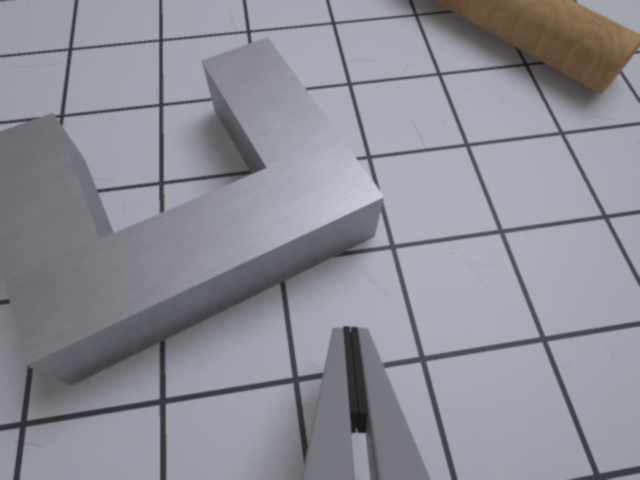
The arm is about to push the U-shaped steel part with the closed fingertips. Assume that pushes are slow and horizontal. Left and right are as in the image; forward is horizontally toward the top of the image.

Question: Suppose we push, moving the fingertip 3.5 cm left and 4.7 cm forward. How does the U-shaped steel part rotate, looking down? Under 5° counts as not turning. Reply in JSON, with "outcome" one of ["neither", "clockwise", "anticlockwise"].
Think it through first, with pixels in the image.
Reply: The push goes from (349, 335) to (247, 203).
In the image, it goes mostly up.
The center of mass is at (188, 206). Projected to the push's height, it's at (184, 197).
The push's line passes right of the center of mass.
Pushing up, right of the center of mass, turns it counterclockwise.
Answer: {"outcome": "anticlockwise"}

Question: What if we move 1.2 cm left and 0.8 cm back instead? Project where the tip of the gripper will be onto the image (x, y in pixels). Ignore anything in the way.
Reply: (308, 361)

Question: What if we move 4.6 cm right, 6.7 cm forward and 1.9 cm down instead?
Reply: (453, 189)
